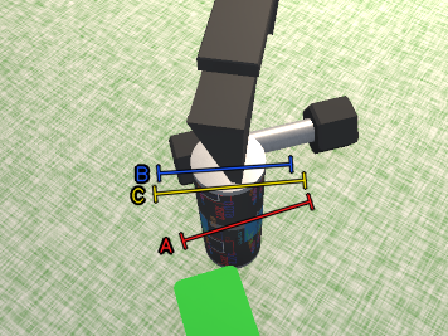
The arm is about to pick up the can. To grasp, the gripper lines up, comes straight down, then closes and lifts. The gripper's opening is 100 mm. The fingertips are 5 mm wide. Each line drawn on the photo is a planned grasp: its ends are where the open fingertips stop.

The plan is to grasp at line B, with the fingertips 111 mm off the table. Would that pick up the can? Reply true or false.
true
